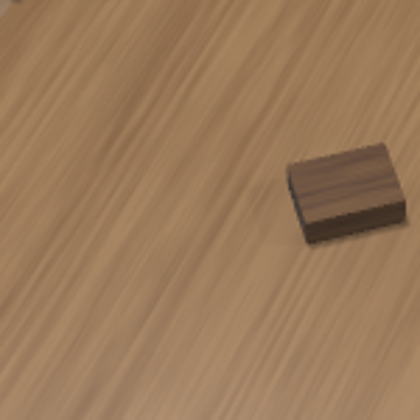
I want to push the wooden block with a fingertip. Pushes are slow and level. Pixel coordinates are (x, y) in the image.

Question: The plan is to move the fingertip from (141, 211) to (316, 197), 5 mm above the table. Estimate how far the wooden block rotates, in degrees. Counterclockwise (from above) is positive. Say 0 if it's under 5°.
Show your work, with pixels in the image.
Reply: In the image, it goes mostly right.
The center of mass is at (345, 193).
The push's line passes through the center of mass.
Pushing right, through the center of mass, slides it with almost no turn.
Answer: 0
